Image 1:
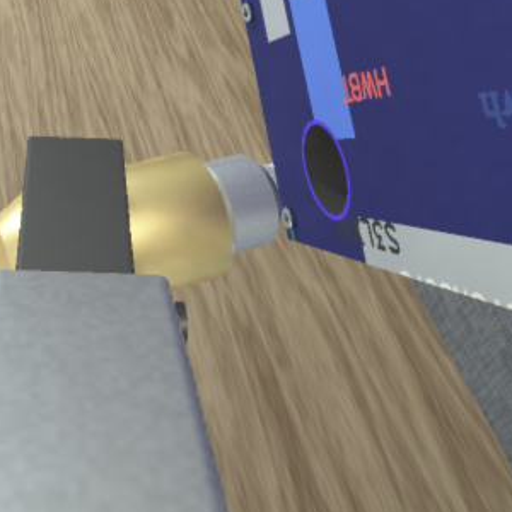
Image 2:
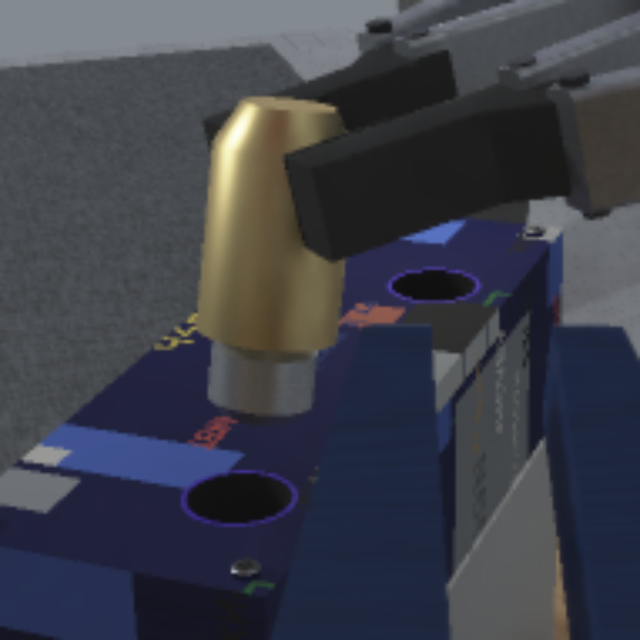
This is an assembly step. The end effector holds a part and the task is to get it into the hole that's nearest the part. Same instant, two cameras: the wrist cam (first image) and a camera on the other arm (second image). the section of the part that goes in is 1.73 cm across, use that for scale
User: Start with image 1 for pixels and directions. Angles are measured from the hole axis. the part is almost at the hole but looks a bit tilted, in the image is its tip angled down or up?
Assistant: its tip is angled up.
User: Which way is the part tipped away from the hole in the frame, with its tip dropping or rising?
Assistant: rising
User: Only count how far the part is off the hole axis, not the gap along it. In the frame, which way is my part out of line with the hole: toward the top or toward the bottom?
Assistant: bottom
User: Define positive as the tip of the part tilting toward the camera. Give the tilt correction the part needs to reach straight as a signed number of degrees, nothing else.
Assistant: 10.8
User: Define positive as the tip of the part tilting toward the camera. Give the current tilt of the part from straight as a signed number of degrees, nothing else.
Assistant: -10.8
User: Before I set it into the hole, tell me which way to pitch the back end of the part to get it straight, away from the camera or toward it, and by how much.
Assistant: Away from the camera by 10.8°
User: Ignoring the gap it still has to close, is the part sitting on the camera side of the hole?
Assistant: Yes
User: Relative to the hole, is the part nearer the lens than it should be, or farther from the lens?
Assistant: Nearer
